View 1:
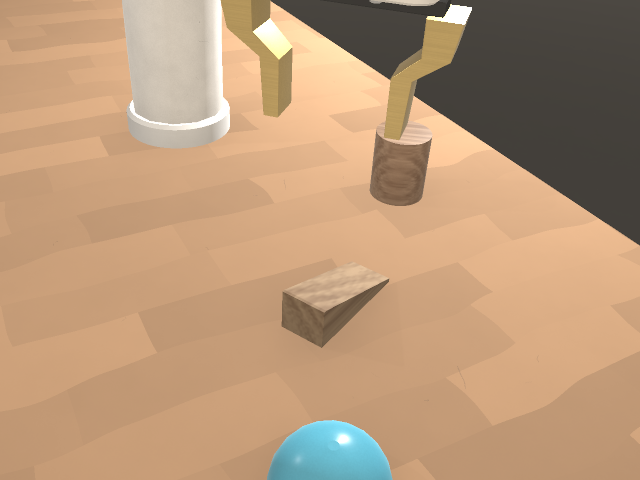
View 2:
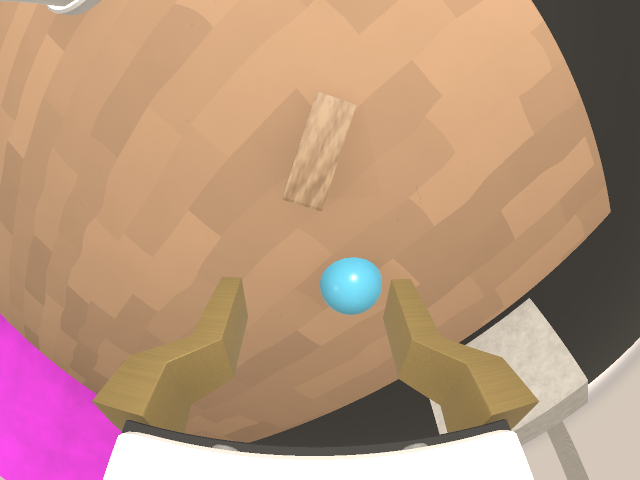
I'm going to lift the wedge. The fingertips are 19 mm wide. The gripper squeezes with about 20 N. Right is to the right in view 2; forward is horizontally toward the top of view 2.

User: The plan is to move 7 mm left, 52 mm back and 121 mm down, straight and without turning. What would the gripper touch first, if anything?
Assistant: Nothing

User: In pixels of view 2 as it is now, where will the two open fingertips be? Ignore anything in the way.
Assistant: (275, 250) and (339, 251)

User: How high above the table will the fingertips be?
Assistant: 15 mm

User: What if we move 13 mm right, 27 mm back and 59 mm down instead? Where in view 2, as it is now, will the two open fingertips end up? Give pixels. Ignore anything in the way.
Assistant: (293, 267) and (381, 267)

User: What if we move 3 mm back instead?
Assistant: (246, 304) and (386, 305)
